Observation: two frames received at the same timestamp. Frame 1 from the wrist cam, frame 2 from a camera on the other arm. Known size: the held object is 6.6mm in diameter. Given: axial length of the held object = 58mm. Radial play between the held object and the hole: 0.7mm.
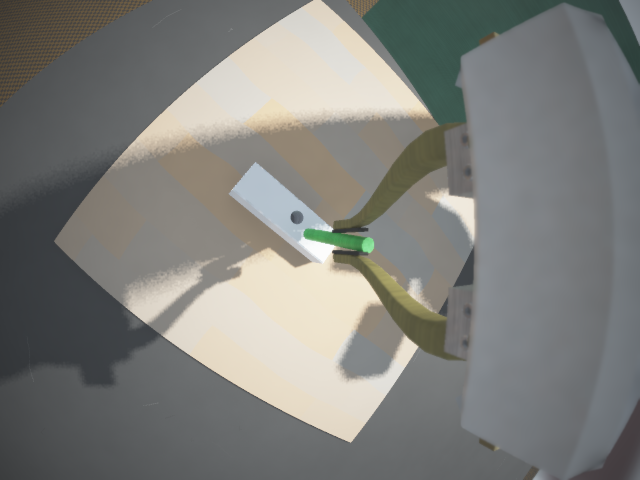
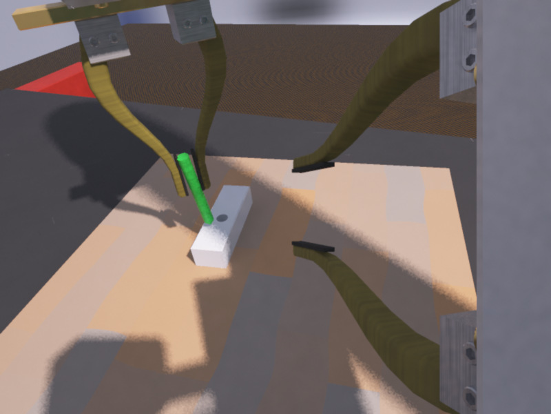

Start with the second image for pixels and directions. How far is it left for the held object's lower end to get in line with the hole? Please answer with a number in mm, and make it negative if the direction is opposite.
-8.5
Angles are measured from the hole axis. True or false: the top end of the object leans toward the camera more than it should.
True
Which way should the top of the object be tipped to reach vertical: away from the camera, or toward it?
away
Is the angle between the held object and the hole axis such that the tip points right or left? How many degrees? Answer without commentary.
5 degrees right
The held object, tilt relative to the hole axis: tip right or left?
Right
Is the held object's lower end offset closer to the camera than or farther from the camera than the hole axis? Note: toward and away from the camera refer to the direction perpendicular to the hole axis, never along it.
Closer
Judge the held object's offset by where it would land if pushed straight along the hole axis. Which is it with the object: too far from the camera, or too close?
Too close to the camera, 5.7 mm.
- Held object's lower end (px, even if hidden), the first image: [305, 233]
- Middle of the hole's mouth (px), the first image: [297, 217]
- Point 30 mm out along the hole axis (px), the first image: [317, 213]
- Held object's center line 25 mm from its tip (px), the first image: [327, 237]
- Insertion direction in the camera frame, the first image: [-0.41, 0.00, 0.91]
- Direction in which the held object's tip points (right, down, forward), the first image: [-0.50, -0.11, 0.86]
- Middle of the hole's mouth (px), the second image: [222, 217]
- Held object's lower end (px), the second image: [210, 223]
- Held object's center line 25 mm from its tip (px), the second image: [199, 197]
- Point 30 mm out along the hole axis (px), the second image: [213, 182]
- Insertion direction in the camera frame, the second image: [0.09, 0.78, 0.62]
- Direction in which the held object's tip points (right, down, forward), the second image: [0.14, 0.68, 0.72]
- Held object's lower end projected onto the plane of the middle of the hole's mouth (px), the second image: [211, 226]
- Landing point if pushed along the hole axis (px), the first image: [303, 233]
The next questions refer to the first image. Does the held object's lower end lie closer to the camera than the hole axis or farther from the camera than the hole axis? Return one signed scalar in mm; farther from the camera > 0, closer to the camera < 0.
2.8
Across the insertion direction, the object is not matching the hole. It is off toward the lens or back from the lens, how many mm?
Back from the lens, 2.8 mm.
